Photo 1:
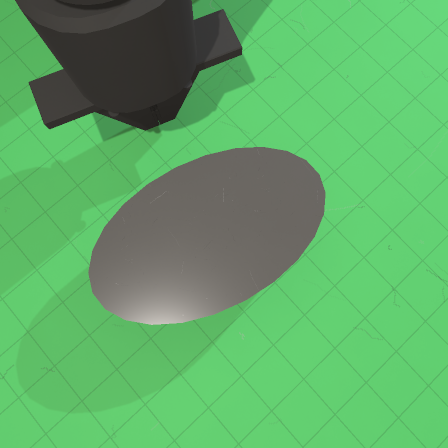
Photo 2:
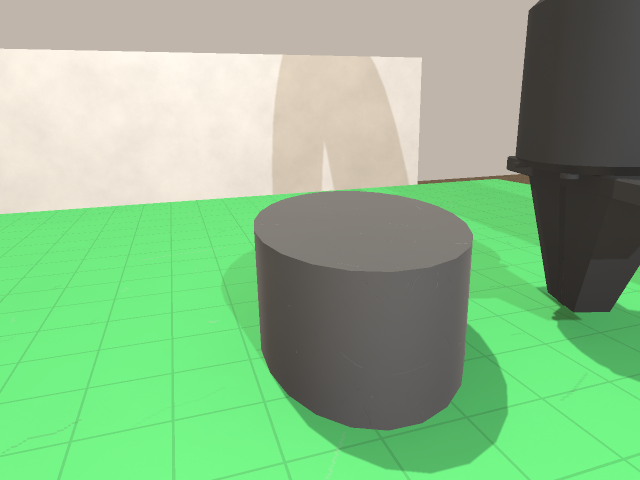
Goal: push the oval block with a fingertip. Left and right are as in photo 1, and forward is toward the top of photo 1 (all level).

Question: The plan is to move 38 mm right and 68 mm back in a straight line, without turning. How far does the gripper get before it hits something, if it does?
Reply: About 37 mm
